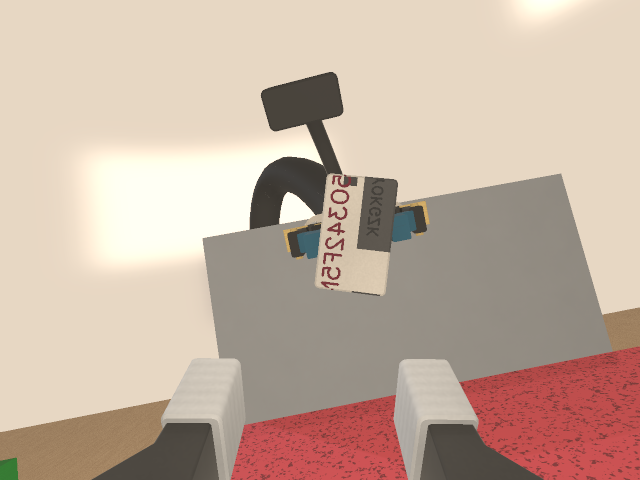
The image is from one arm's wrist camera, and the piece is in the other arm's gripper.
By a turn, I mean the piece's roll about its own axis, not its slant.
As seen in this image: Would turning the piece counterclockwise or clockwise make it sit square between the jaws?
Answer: counterclockwise
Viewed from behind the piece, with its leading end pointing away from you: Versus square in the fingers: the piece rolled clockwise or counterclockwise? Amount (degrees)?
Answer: counterclockwise, 18 degrees
